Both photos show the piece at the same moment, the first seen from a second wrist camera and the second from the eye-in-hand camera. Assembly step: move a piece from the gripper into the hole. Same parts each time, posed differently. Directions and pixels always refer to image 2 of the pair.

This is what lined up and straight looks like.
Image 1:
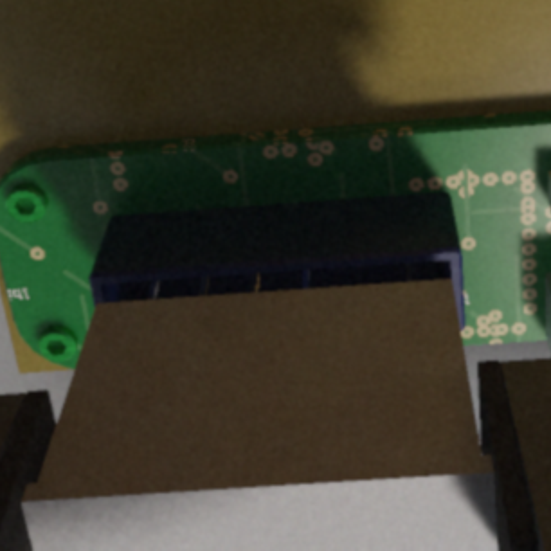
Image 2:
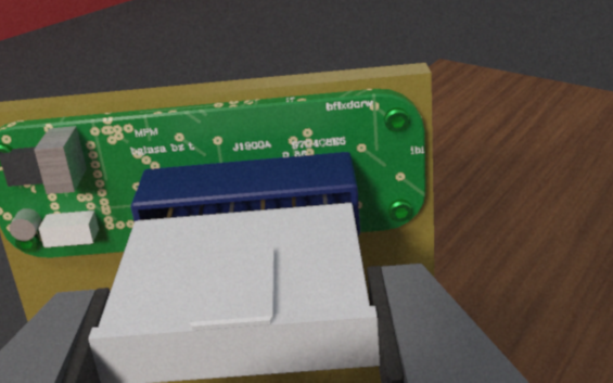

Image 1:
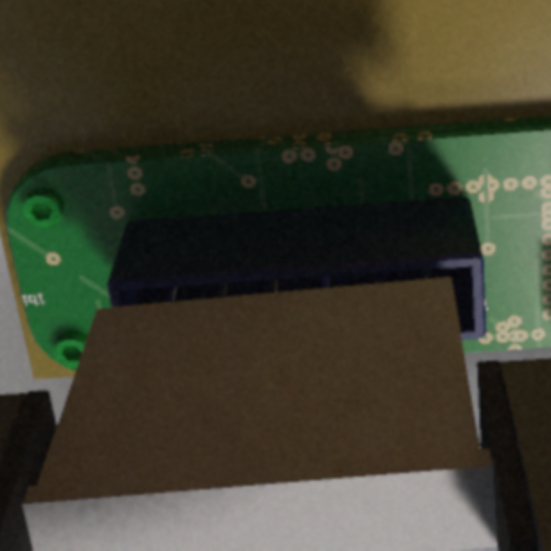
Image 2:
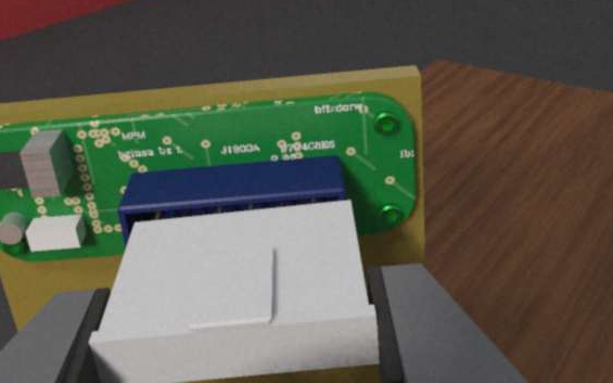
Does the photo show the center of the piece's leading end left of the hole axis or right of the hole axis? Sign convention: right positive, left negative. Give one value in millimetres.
2.2
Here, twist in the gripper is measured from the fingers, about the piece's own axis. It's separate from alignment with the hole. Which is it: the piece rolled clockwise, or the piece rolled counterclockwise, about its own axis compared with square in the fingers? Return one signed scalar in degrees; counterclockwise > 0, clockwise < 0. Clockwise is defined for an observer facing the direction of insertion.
1
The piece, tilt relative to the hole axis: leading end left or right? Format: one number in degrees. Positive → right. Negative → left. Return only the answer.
0
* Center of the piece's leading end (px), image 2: (245, 229)
